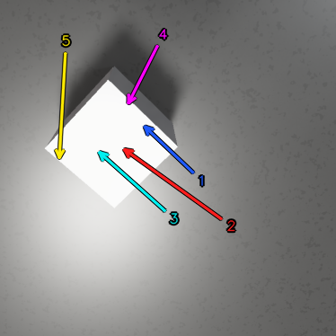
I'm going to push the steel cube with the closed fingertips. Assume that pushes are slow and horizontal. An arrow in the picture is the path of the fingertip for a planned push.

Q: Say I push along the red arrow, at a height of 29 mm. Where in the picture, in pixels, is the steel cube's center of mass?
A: (114, 134)

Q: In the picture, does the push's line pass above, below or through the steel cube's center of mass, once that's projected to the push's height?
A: Through it

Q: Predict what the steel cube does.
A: It slides along with almost no turn.
